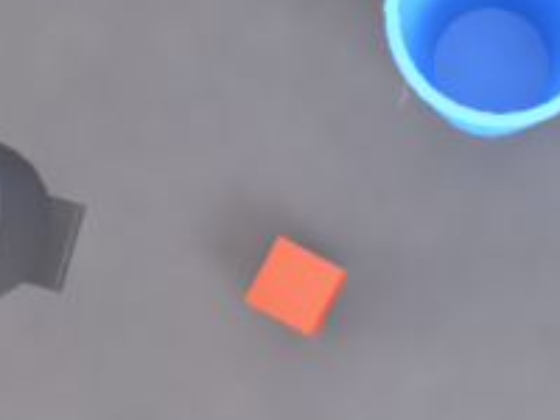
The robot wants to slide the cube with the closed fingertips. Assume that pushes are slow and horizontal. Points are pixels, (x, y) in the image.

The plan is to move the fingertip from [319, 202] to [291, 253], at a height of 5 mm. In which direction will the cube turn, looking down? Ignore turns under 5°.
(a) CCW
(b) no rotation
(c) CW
a
